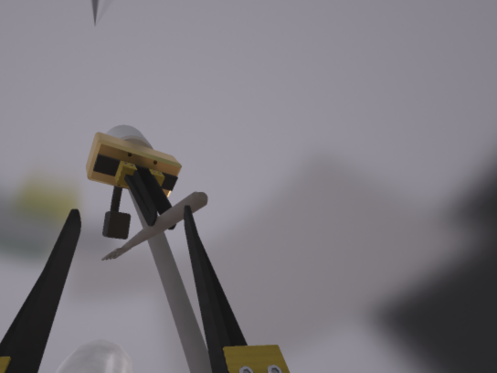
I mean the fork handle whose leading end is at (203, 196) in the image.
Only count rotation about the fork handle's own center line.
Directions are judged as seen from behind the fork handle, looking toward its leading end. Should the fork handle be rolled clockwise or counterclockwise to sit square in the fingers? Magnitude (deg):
17° counterclockwise
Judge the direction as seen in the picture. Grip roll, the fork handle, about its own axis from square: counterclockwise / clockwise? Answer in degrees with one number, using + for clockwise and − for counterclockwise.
-17
